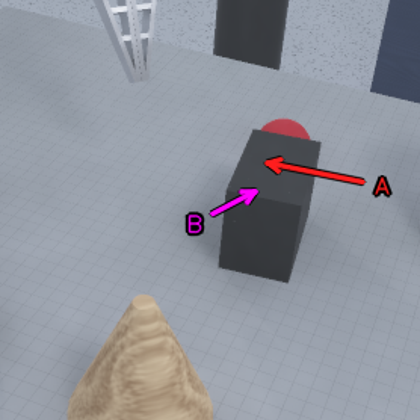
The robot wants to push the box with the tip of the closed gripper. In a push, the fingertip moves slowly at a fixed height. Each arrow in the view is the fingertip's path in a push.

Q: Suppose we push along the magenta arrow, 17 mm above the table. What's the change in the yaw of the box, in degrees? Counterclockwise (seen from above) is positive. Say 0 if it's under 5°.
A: -16
